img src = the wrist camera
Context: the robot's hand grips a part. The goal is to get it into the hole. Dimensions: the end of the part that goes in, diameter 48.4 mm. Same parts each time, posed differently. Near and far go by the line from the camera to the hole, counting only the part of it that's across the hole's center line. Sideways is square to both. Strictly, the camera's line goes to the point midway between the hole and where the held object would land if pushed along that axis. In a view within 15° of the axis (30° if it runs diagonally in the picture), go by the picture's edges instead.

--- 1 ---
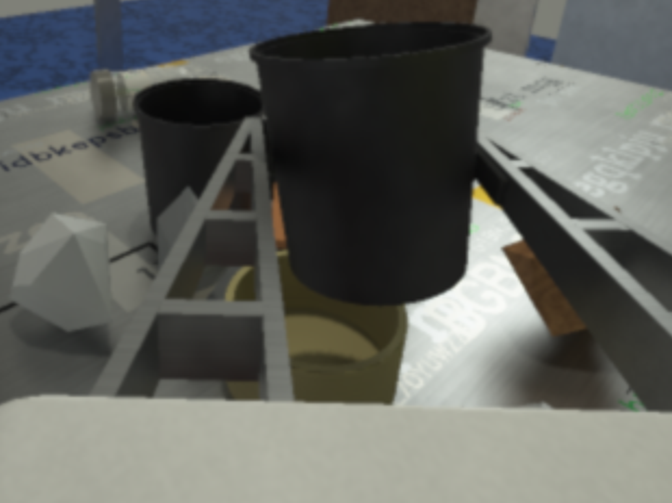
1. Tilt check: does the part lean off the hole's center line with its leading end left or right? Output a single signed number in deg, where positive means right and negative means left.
9
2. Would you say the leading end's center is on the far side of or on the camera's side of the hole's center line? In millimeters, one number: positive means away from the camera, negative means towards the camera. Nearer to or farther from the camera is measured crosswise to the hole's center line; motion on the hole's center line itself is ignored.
-10.1
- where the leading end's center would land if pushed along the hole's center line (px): (363, 333)
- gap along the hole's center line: 27.7 mm

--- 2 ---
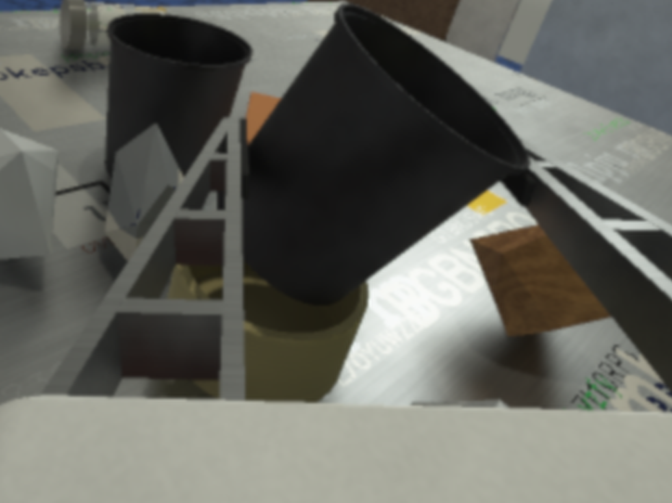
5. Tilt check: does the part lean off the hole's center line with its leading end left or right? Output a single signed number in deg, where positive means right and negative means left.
-23
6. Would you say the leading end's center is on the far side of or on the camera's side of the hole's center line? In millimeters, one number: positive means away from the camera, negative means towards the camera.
3.2
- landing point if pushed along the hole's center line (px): (277, 259)
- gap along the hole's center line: 9.6 mm

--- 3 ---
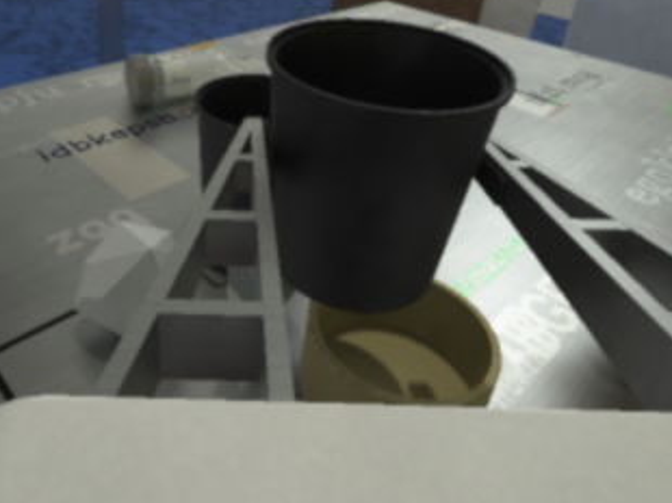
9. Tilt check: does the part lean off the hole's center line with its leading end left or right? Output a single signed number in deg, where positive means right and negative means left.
-1
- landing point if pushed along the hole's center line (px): (338, 314)
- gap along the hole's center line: 25.0 mm
